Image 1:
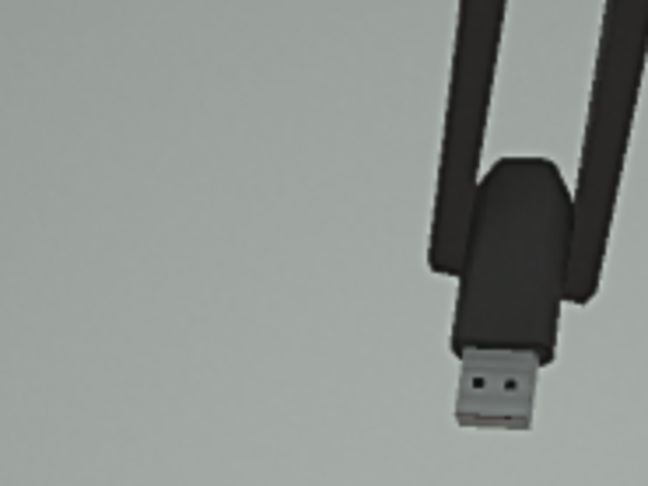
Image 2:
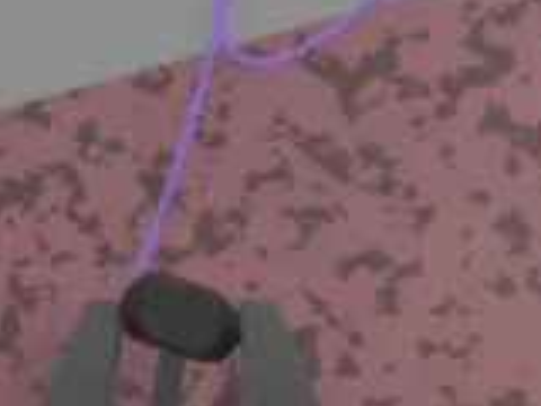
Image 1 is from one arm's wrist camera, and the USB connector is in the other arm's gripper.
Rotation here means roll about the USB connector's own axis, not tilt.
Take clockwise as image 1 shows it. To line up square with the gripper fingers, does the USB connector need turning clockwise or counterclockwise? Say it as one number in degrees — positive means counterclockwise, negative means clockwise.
-19
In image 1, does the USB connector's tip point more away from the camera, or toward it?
toward
